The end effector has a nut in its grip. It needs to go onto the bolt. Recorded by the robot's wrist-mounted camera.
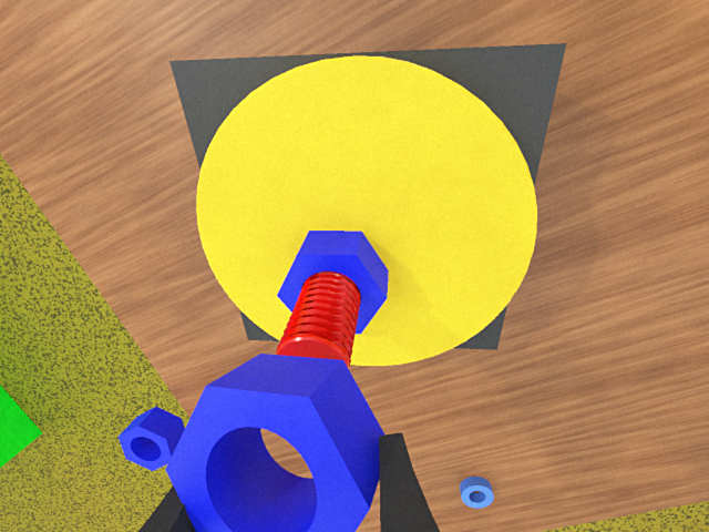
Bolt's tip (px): (311, 366)
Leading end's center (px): (303, 431)
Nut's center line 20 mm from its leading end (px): (259, 486)
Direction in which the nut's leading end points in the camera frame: [0.26, -0.07, 0.96]
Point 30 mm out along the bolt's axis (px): (283, 464)
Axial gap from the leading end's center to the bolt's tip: 22.3 mm
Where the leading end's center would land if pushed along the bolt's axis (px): (320, 363)
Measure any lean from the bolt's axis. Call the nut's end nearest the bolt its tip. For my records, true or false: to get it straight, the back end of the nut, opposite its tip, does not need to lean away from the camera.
False
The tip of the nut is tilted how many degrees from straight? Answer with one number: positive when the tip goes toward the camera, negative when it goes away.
-24°
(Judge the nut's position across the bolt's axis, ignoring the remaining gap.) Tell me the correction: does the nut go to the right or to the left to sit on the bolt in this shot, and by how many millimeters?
To the left, 2.5 millimeters
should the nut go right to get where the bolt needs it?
no
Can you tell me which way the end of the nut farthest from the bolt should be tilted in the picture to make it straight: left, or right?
Right
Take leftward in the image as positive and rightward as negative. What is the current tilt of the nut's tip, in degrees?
-16°
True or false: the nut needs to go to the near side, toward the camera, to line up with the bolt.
False
